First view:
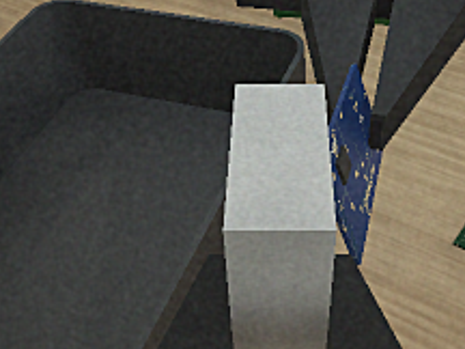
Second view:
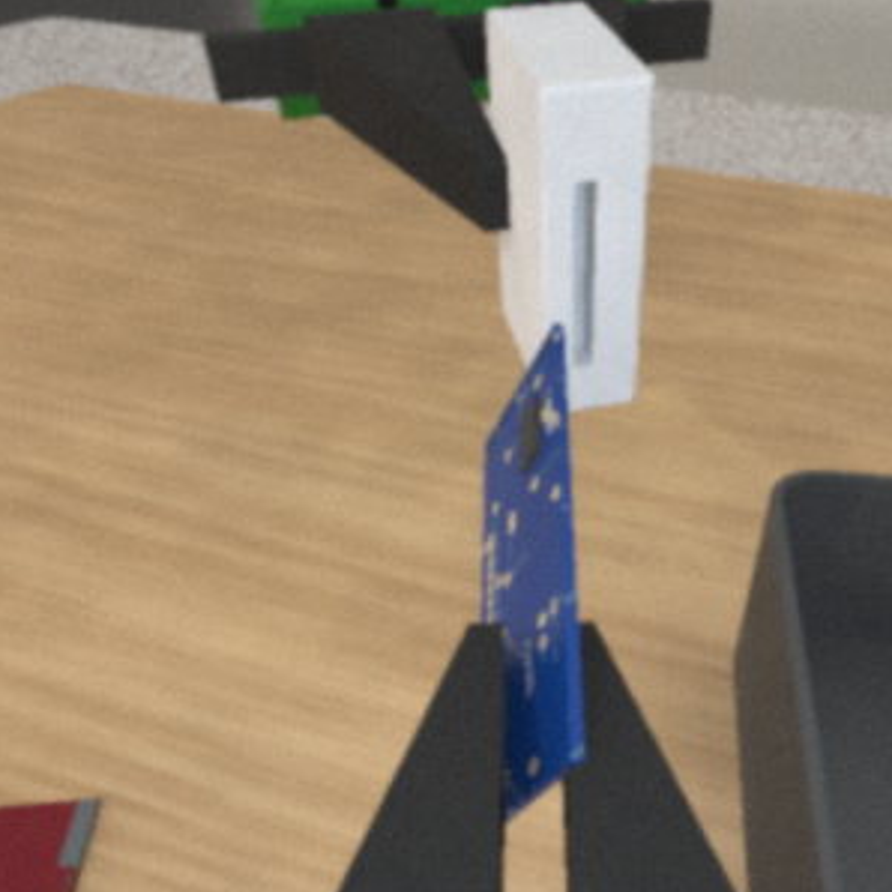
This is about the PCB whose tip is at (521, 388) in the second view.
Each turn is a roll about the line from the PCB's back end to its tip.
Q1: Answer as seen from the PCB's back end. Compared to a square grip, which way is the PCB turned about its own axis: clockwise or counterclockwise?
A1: Clockwise
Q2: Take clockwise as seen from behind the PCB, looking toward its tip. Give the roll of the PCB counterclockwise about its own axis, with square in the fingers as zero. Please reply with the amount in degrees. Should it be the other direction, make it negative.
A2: -24
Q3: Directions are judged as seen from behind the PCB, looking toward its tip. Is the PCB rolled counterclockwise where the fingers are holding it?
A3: No
